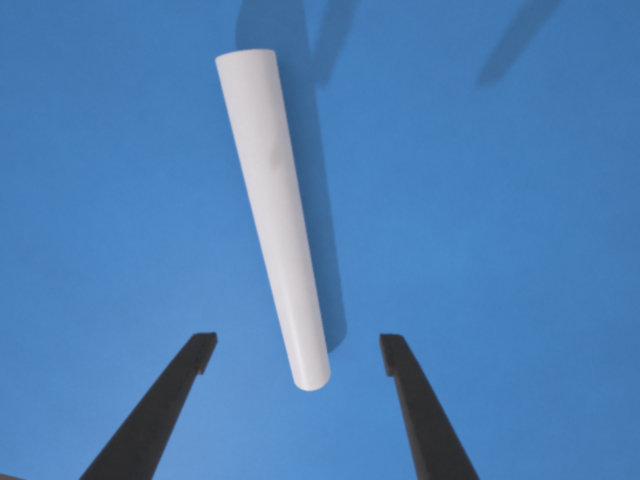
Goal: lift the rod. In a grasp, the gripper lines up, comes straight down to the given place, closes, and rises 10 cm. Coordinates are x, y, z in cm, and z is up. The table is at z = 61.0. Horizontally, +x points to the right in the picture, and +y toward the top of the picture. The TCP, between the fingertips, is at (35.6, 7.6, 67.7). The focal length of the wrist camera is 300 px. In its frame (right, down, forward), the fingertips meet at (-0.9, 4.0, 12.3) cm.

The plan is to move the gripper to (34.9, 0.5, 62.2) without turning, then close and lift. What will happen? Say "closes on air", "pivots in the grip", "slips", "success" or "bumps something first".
success
